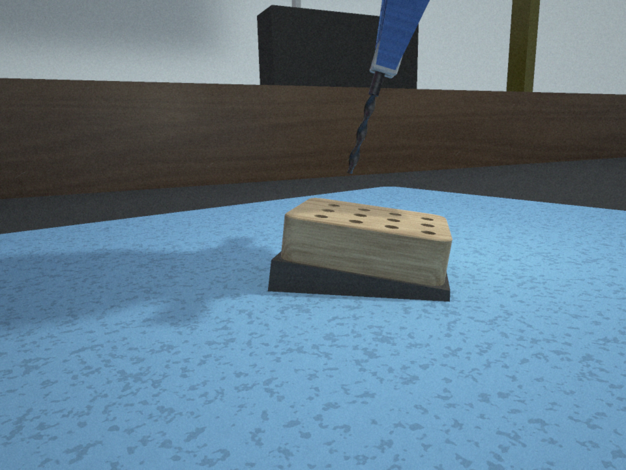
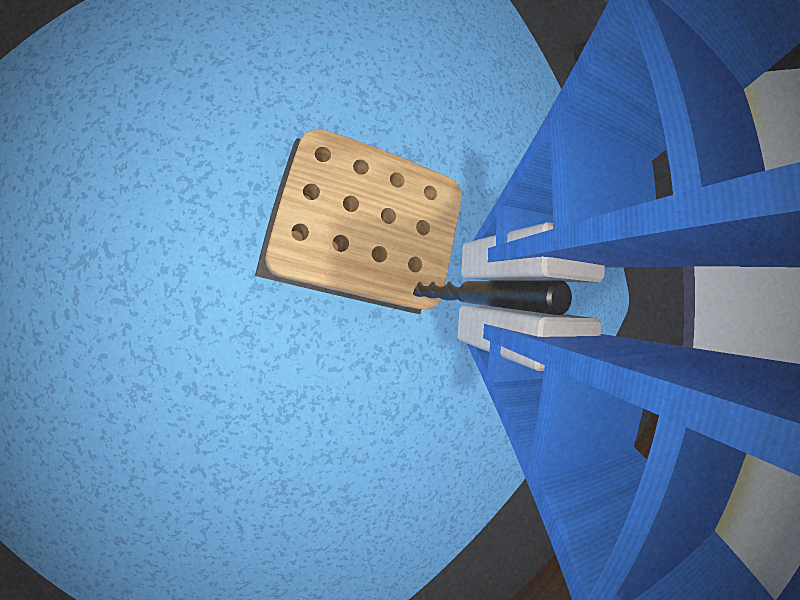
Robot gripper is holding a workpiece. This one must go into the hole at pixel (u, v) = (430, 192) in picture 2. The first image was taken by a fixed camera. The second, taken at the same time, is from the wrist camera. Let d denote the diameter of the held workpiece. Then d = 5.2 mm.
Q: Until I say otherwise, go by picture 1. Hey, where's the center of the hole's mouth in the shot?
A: [321, 216]
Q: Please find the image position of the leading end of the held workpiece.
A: [349, 173]
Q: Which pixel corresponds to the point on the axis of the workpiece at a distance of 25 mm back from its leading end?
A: [364, 125]
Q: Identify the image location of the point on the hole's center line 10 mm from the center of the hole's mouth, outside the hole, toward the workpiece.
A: [323, 194]
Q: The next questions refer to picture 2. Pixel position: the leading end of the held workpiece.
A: [417, 289]
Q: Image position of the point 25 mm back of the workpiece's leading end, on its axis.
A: [444, 290]
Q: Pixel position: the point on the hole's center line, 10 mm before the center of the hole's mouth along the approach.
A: [443, 187]
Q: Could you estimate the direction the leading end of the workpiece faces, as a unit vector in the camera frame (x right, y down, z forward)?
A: [-0.22, -0.04, 0.97]
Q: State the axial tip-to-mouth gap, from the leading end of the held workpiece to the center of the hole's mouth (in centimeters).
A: 1.60
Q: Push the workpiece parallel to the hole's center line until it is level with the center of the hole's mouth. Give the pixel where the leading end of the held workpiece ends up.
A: [399, 288]
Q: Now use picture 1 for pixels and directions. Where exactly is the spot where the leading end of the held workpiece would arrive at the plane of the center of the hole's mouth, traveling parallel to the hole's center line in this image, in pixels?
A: [345, 203]
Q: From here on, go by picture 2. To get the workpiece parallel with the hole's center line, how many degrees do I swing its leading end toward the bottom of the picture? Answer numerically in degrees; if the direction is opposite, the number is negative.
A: -3
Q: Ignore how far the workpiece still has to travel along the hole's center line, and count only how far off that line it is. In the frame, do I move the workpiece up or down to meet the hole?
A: up
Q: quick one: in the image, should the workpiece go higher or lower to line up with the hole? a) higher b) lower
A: a
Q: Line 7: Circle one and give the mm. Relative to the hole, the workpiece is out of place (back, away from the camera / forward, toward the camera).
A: Forward, toward the camera, 24.5 mm
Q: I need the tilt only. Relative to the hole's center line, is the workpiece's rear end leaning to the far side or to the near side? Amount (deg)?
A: 9° to the near side
